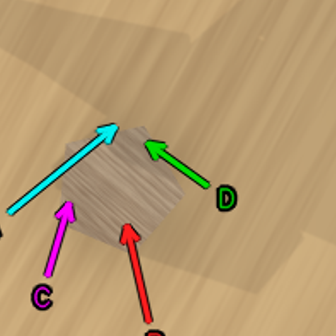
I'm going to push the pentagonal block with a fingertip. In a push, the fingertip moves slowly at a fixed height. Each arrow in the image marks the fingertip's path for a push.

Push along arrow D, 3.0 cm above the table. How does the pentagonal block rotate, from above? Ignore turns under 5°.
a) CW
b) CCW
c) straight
b

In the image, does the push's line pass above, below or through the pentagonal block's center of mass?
Above it

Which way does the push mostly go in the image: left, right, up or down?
left

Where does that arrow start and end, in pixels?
From [206, 185] to [148, 143]
